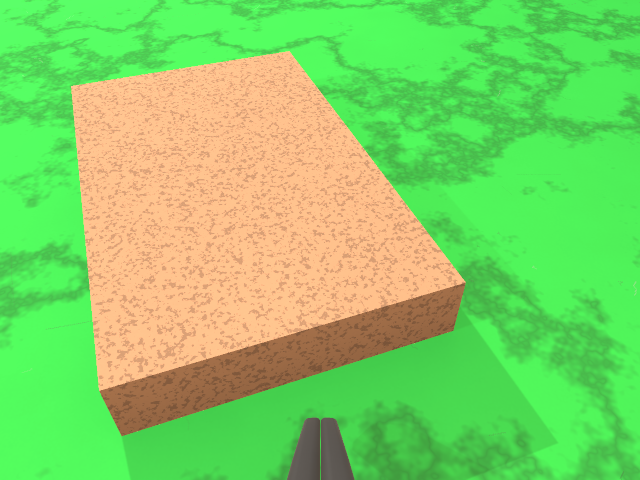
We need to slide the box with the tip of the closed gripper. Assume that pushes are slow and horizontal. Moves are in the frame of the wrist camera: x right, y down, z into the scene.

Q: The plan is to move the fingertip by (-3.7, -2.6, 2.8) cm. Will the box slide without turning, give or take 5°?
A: No

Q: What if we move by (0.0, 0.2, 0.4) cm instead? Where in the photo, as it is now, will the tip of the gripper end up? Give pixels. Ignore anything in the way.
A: (320, 430)

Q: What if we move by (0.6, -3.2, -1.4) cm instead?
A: (349, 302)
